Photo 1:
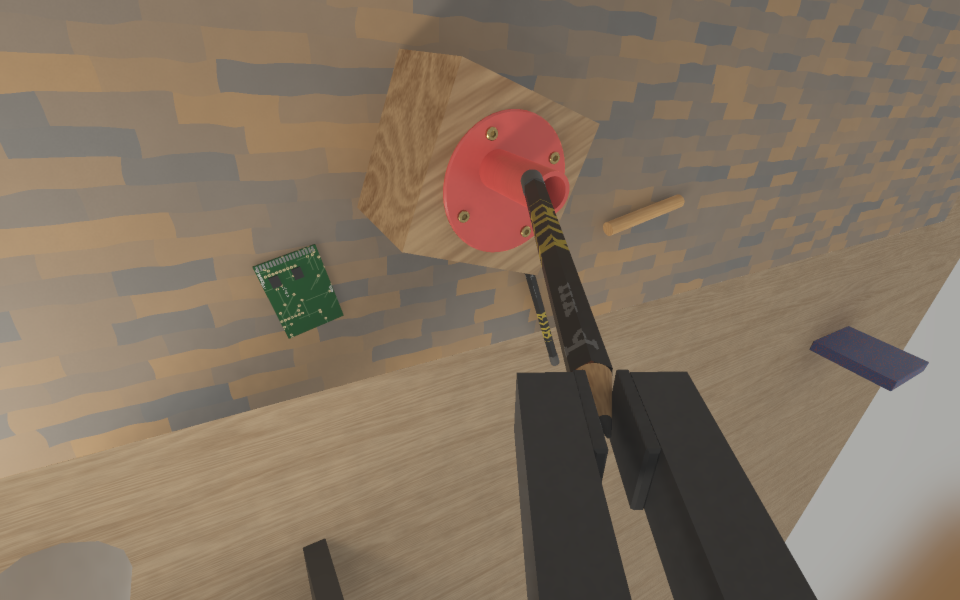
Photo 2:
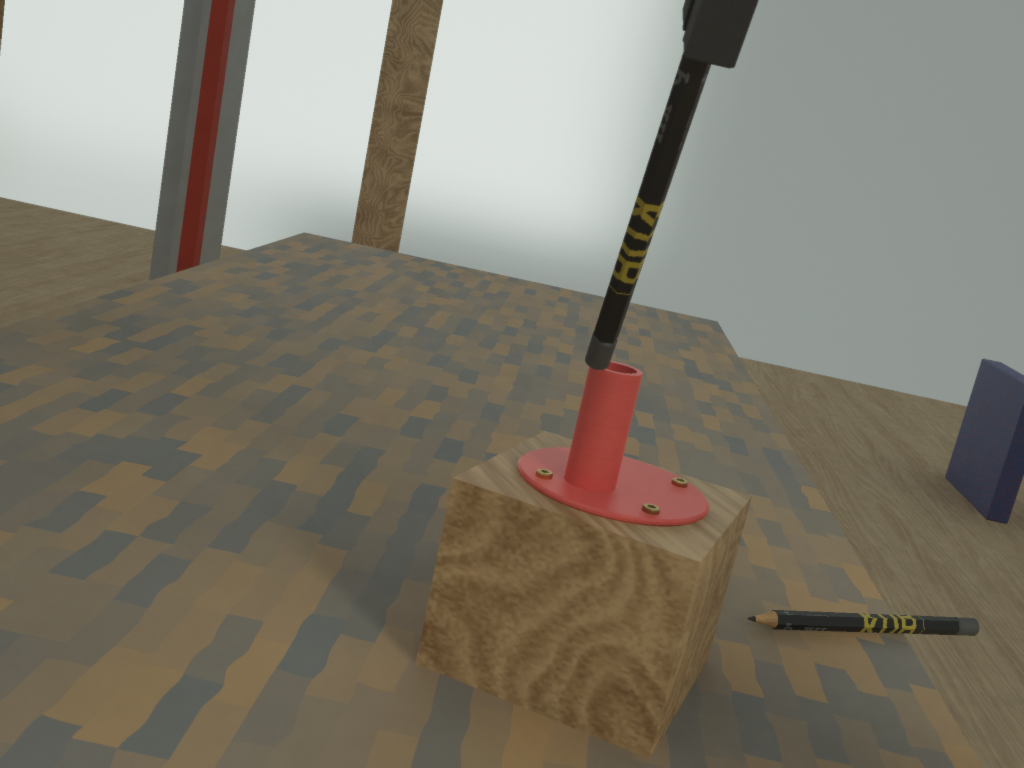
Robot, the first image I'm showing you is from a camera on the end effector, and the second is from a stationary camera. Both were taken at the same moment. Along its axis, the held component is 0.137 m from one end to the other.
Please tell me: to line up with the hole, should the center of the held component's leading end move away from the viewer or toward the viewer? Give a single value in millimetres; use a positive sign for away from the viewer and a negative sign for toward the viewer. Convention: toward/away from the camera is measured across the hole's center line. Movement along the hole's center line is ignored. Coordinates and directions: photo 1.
+16.1
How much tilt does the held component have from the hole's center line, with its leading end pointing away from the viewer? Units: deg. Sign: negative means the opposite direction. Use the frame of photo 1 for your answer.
+27
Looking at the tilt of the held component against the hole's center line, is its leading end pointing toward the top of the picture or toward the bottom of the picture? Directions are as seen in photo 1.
Up
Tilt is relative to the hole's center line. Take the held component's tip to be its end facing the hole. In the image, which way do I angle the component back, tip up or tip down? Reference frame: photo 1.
Tip down
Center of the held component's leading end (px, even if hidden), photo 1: x=531, y=179
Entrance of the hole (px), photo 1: x=551, y=194
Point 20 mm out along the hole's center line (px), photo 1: x=581, y=207
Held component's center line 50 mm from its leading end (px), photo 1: x=545, y=227
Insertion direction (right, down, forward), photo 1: [-0.50, -0.45, 0.74]
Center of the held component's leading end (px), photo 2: x=596, y=363
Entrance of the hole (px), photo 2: x=616, y=367
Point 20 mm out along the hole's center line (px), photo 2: x=628, y=315
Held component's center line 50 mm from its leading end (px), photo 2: x=632, y=255
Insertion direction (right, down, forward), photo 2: [-0.20, 0.95, 0.23]
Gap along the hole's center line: 2.8 mm
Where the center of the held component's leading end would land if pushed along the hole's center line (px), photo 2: x=594, y=370
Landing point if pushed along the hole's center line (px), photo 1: x=527, y=177
